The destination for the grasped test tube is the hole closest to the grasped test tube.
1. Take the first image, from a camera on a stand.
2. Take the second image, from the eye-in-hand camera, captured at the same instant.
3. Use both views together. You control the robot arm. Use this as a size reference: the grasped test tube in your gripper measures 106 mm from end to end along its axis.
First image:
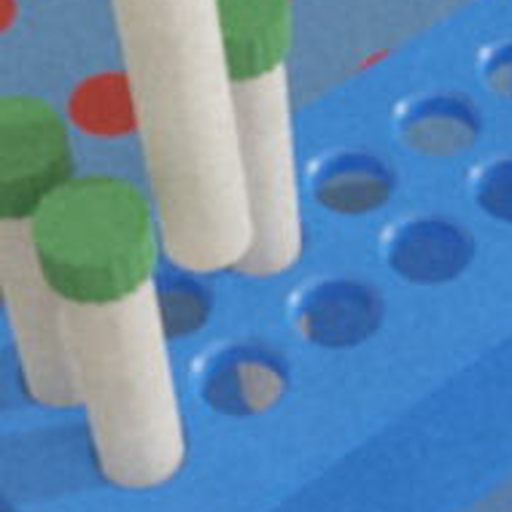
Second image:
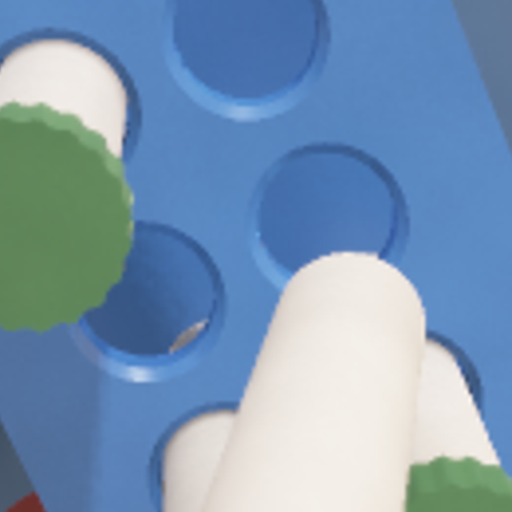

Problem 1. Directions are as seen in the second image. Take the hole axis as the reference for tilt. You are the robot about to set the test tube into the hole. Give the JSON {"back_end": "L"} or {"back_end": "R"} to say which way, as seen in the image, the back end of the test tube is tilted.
{"back_end": "L"}
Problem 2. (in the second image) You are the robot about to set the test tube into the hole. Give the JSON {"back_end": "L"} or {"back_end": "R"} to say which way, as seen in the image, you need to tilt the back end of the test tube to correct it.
{"back_end": "R"}
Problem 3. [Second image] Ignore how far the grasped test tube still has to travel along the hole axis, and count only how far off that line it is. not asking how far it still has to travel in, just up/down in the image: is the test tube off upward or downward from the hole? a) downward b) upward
a
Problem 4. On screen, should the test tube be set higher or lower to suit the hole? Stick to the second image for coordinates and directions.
higher
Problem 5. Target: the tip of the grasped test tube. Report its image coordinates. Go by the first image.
(208, 242)
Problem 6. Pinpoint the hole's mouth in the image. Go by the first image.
(240, 376)
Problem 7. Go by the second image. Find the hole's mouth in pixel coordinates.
(328, 225)
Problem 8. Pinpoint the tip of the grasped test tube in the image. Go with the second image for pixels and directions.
(351, 324)
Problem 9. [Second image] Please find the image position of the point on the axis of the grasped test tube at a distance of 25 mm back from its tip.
(333, 397)
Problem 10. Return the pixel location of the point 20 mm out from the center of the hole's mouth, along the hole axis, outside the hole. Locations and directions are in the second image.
(339, 264)
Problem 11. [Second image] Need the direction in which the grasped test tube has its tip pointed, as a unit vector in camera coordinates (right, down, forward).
[-0.03, -0.39, 0.92]
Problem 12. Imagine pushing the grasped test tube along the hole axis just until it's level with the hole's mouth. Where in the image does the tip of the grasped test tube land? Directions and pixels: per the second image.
(328, 244)
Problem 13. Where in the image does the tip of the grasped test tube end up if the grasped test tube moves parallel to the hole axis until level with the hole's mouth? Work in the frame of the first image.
(228, 379)
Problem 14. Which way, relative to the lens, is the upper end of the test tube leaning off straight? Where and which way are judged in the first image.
Away from the lens
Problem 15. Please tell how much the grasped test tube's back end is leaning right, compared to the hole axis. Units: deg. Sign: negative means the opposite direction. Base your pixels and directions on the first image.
-1.5
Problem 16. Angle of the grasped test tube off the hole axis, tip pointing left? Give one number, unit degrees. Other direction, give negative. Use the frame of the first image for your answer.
-1.5
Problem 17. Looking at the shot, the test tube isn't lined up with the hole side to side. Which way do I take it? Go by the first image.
Right
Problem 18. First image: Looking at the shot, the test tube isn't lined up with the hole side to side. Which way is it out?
Left
